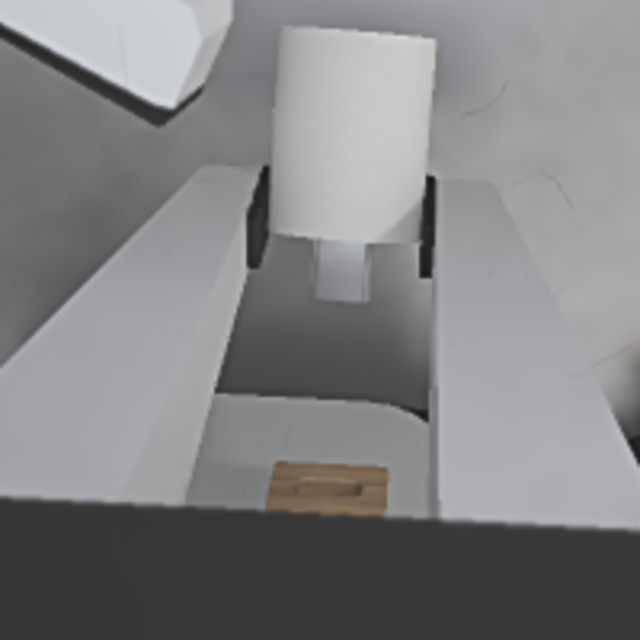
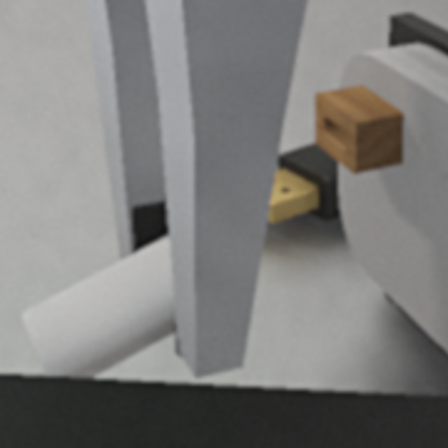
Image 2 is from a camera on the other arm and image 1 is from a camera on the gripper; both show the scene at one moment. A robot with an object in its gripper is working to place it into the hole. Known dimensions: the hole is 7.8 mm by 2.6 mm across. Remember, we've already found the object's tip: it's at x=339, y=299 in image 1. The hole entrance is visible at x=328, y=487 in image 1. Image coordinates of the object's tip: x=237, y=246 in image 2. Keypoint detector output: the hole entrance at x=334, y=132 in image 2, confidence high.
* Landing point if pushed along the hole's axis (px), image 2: x=335, y=224
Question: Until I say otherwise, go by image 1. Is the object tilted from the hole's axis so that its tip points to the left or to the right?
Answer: Left
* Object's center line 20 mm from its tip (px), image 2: x=115, y=312
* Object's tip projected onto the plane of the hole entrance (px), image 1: x=336, y=409
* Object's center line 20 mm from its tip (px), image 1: x=351, y=134
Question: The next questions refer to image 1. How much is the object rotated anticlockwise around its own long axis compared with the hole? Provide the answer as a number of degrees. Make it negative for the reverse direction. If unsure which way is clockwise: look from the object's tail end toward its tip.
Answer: 0
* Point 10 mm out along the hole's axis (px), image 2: x=273, y=144
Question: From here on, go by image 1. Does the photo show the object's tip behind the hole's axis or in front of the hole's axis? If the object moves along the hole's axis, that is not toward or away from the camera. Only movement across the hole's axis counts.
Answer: Behind
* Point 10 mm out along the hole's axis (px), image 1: x=330, y=416
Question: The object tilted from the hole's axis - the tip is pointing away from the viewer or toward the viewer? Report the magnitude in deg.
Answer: Toward, 18 degrees
